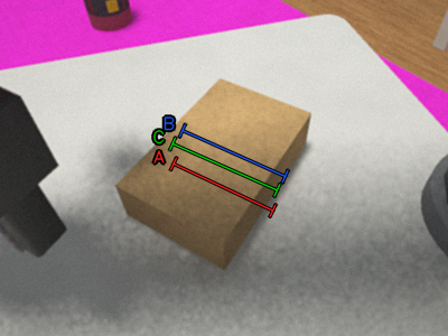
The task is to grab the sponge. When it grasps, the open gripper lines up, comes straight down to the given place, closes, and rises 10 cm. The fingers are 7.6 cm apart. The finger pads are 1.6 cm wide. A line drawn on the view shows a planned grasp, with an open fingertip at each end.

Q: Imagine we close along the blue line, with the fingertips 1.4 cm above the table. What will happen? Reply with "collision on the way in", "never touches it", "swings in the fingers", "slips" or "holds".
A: holds
